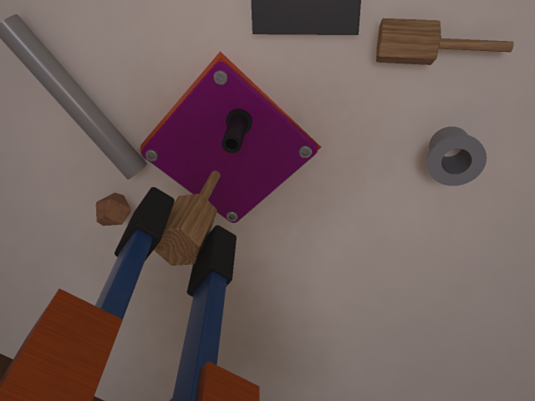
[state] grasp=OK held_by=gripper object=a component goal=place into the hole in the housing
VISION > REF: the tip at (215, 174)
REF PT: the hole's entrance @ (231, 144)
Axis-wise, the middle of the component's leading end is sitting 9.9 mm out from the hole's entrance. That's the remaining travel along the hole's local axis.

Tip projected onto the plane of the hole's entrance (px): (219, 163)
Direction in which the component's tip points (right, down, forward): [0.16, -0.52, 0.84]
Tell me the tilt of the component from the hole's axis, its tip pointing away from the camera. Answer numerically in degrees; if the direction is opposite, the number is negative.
2
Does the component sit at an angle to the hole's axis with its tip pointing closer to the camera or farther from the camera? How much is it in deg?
Farther, 2°
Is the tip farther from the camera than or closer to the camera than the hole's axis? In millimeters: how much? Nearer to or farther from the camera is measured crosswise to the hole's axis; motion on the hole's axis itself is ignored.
Farther, 12 mm
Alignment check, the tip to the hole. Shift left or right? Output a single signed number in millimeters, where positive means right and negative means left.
2
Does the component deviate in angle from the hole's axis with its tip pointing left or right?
Right
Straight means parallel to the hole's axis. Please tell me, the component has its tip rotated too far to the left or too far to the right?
Too far to the right.
